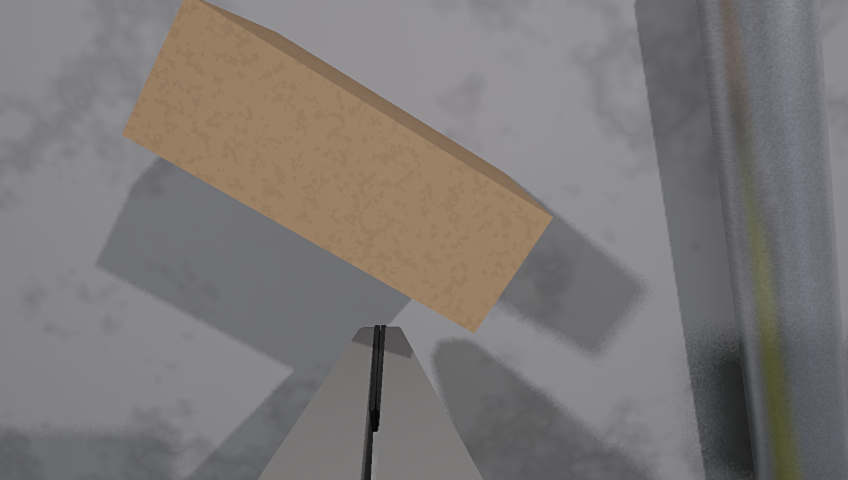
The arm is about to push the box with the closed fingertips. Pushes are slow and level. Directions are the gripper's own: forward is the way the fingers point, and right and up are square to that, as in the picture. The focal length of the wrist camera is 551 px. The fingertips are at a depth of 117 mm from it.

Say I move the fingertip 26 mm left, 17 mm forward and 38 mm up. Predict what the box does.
It slides, and turns clockwise by about 10° (seen from above).

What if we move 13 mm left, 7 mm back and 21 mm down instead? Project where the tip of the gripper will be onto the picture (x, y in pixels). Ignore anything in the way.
[331, 424]

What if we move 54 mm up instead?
[355, 98]

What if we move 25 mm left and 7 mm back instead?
[255, 366]
